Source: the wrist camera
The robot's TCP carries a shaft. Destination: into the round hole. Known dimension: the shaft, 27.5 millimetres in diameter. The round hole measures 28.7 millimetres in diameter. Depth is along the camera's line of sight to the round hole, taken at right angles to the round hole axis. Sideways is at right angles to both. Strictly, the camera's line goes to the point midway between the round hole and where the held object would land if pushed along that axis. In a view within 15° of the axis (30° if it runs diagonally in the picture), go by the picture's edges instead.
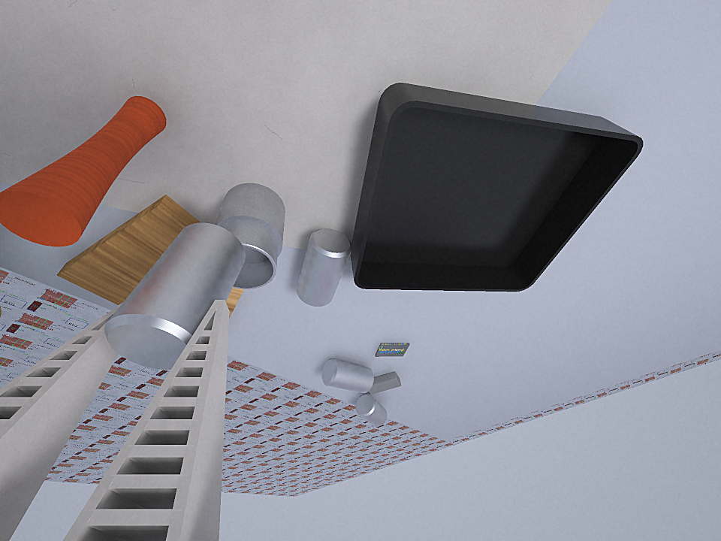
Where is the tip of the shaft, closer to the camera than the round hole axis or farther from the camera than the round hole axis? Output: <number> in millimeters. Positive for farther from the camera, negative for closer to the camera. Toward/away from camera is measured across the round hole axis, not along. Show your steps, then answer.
Tip at [214, 247], round hole at [243, 268]
Gap along the axis ≈ 4.7 mm
Pushed straight in, it lands at [216, 240]
Its miss has a component of 21.5 px closer to the camera
Scale that way ≈ 1.54 px/mm
Offset = 21.5 / 1.54 = 14.0 mm
Final answer: -14.0
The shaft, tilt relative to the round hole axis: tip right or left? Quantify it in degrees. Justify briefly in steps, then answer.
Tip at [214, 247]
50 mm back along its center line: [154, 343]
If it were straight, that would be at [181, 349]
The difference has a component of 28.1 px left
At about 3.64 px/mm, that's 28.1 / 3.64 = 7.7 mm
Its back end leans asin(7.7 / 50) = 9° that way, so its tip points right
Final answer: right, 9 deg
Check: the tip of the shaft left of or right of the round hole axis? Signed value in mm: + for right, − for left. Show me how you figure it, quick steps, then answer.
Tip at [214, 247], round hole at [243, 268]
Gap along the axis ≈ 4.7 mm
Pushed straight in, it lands at [216, 240]
Its miss has a component of 32.6 px left
Scale that way ≈ 2.33 px/mm
Offset = 32.6 / 2.33 = 14.0 mm
Final answer: -14.0
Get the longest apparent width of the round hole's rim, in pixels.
63 px
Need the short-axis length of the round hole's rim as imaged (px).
41 px
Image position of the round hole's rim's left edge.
[211, 261]
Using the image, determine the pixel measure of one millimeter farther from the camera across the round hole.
1.4
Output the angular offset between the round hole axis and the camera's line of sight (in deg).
46 deg
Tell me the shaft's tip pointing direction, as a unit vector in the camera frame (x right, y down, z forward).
[0.00, -0.65, 0.76]
